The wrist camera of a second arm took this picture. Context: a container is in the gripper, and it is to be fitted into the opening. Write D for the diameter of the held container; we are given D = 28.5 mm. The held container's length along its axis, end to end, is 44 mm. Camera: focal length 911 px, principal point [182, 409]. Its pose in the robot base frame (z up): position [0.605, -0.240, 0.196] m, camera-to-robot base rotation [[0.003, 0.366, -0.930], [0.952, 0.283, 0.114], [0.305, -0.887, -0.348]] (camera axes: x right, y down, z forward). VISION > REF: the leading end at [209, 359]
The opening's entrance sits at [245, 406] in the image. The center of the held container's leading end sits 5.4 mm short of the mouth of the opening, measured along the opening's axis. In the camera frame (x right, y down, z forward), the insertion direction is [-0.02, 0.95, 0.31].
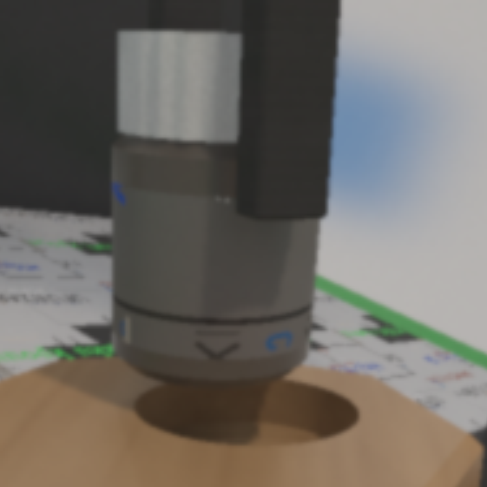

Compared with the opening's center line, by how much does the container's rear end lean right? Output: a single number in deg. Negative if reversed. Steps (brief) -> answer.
Leading end at [209, 359]
30 mm back along its center line: [219, 146]
If it were straight, that would be at [215, 145]
The difference has a component of 3.9 px right
At about 7.43 px/mm, that's 3.9 / 7.43 = 0.5 mm
Its rear end leans asin(0.5 / 30) = 1° that way, so its leading end points left
Final answer: 1

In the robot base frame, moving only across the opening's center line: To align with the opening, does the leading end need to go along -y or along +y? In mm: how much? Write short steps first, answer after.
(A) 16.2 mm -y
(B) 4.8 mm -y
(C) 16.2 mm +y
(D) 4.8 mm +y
Move right ≈ 5.4 mm, along [0.06, 0.95, 0.29]
Move to the far side ≈ -5.1 mm, along [-1.00, 0.07, -0.04]
y: 5.4 × 0.95 + -5.1 × 0.07 = 4.8 mm
Final answer: D

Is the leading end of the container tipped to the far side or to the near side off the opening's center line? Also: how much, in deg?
3 degrees to the far side

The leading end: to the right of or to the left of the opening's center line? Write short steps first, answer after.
Leading end at [209, 359], opening at [245, 406]
Gap along the axis ≈ 5.4 mm
Pushed straight in, it lands at [208, 394]
Its miss has a component of 37.6 px left
Scale that way ≈ 6.91 px/mm
Offset = 37.6 / 6.91 = 5.4 mm
Final answer: Left

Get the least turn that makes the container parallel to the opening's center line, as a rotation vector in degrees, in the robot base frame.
[1, -3, -1]

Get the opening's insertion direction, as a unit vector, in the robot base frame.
[0.06, 0.29, -0.96]

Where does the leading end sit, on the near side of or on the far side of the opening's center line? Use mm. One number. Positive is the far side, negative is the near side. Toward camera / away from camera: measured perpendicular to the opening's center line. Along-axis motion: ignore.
5.1

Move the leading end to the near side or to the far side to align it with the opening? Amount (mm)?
5.1 mm to the near side

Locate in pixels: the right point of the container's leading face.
[293, 363]

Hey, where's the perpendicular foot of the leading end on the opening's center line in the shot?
[247, 370]

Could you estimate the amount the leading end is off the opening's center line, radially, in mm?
7.5
